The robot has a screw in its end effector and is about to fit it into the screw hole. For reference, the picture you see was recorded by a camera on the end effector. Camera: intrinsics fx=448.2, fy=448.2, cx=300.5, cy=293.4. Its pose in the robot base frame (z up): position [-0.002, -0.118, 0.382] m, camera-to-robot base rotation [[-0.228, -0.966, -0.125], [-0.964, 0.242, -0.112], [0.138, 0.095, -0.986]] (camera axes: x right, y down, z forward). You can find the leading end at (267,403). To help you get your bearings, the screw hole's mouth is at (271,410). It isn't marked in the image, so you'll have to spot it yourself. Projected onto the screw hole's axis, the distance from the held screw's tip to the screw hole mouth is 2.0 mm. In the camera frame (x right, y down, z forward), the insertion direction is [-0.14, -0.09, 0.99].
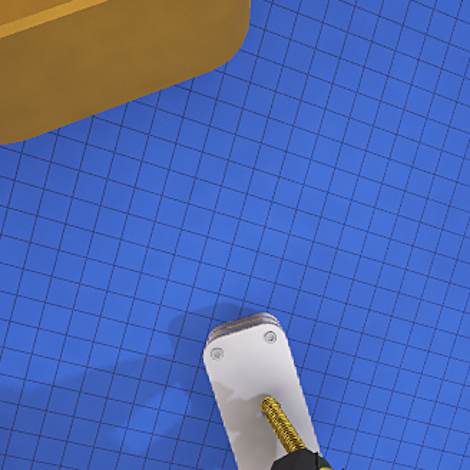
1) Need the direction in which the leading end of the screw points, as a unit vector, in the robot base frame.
[0.30, 0.21, -0.93]
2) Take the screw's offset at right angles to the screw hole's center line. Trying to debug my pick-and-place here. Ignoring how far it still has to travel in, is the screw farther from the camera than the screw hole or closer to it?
Closer
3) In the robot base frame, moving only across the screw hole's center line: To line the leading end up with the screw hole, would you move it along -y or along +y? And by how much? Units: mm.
-y, 0.7 mm
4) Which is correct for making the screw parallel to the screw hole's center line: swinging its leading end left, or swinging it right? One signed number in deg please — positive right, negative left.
13
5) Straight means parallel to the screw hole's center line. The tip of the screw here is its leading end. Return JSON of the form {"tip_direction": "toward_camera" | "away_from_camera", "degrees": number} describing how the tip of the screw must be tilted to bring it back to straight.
{"tip_direction": "away_from_camera", "degrees": 17}
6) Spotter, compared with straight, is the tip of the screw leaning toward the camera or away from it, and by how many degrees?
Toward the camera, 17°
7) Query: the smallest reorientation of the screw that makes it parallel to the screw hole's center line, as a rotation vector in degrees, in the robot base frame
[-12, 17, 0]
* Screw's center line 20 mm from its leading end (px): (289,437)
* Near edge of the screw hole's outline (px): (269,400)
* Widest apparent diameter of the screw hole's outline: 21 px
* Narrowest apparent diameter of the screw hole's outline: 20 px
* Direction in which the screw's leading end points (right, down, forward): [-0.40, -0.33, 0.86]
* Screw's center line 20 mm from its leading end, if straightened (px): (272,425)
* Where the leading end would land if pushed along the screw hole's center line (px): (267,401)
